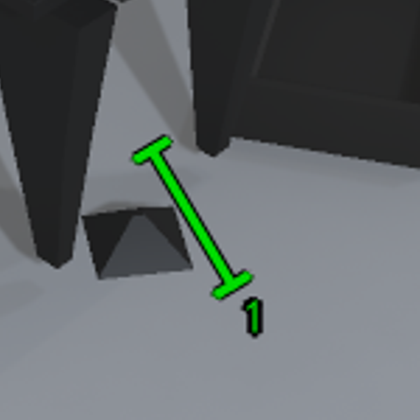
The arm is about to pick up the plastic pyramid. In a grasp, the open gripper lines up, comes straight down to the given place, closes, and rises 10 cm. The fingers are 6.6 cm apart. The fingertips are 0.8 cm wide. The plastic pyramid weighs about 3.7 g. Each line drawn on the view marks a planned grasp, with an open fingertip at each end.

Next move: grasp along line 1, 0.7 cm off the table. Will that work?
No
